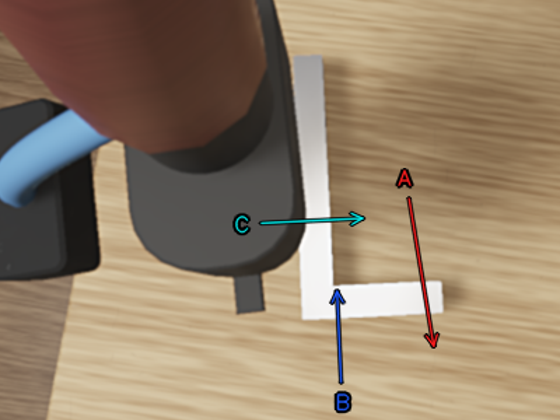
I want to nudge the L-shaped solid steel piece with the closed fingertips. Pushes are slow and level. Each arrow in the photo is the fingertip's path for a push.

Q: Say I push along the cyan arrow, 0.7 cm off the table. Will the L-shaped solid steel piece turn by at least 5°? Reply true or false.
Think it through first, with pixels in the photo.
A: The push goes from (260, 223) to (362, 218).
In the photo, it goes mostly right.
The center of mass is at (334, 218).
The push's line passes through the center of mass.
Pushing right, through the center of mass, slides it with almost no turn.
Answer: false
